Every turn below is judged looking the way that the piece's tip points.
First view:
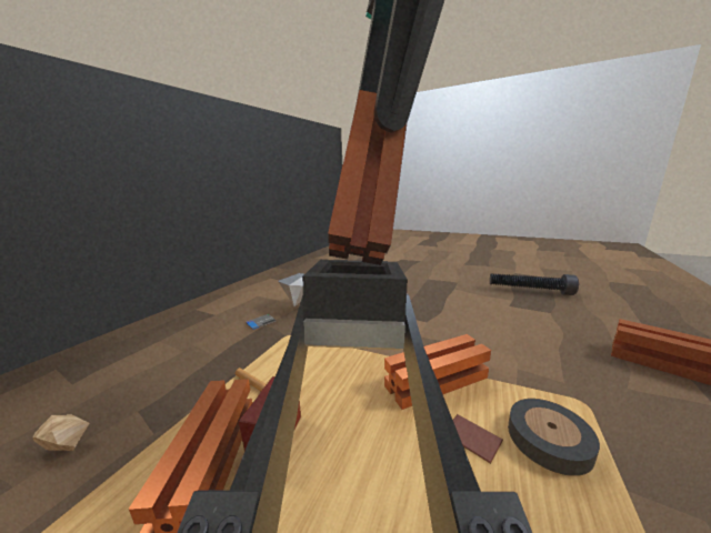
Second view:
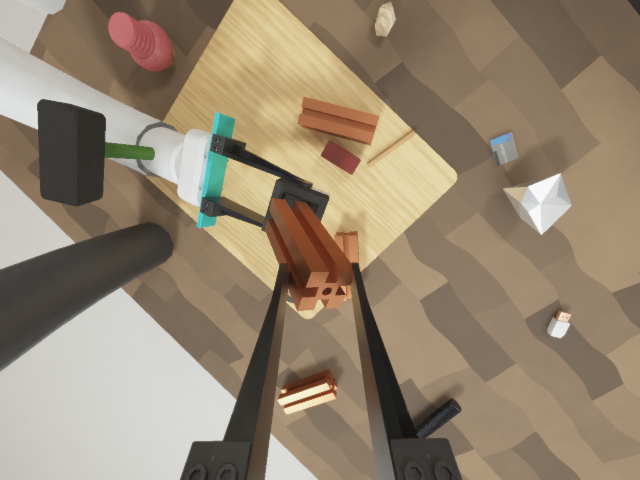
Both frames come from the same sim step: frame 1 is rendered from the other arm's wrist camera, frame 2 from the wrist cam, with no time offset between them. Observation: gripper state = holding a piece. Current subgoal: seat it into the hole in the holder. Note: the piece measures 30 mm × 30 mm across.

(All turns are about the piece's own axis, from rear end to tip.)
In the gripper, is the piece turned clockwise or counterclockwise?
clockwise
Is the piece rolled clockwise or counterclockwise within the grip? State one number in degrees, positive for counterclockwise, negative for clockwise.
-19
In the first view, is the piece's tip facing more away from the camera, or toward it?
toward
